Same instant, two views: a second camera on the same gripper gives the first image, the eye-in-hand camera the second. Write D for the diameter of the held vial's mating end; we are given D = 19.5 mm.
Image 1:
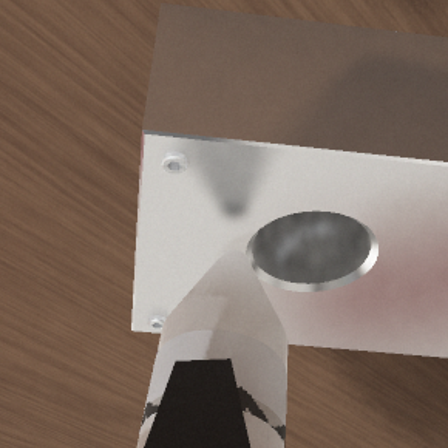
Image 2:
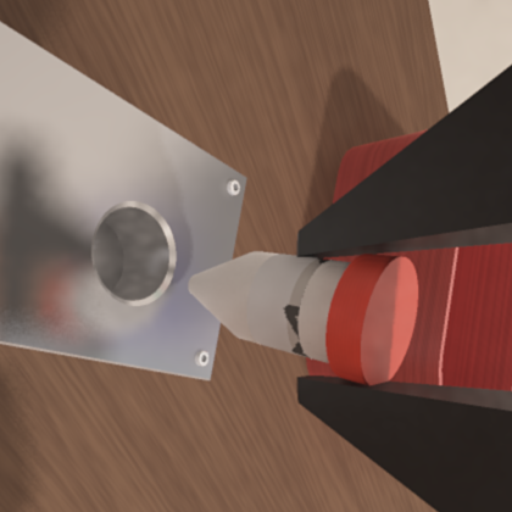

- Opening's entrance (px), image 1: x=311, y=254
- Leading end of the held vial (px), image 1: x=234, y=259
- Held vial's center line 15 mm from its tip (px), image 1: x=225, y=327
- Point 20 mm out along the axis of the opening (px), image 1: x=319, y=351
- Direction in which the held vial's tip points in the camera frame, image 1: [0.11, -0.64, 0.76]
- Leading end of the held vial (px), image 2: x=195, y=284
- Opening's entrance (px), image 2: x=136, y=254
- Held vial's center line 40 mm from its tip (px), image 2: x=348, y=314
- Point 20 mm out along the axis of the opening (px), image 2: x=195, y=248
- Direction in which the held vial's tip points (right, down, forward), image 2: [-0.70, -0.19, 0.69]
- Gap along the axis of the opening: 5.6 mm
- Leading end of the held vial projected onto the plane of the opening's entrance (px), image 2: x=180, y=284
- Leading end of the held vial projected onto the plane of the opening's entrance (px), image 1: x=234, y=234
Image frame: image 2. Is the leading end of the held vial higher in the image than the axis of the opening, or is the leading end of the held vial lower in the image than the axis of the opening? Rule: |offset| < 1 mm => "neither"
Lower
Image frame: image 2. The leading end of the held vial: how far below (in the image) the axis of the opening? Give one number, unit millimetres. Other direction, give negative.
+7.9
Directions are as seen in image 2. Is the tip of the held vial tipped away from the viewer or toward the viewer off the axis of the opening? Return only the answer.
Toward
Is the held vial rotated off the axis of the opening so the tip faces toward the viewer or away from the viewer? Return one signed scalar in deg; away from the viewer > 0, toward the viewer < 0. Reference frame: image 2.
-3
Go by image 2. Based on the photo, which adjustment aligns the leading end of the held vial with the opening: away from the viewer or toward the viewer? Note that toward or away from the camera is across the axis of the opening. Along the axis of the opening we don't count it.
Toward
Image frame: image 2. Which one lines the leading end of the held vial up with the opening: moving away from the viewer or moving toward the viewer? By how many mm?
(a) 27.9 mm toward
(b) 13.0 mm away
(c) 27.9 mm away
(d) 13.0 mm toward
d
